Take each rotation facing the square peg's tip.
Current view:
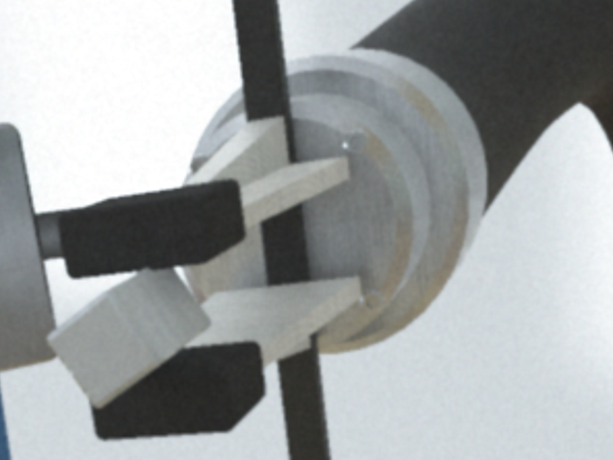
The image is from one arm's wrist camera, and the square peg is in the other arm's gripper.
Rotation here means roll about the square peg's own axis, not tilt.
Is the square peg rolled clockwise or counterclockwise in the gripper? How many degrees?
counterclockwise, 28 degrees
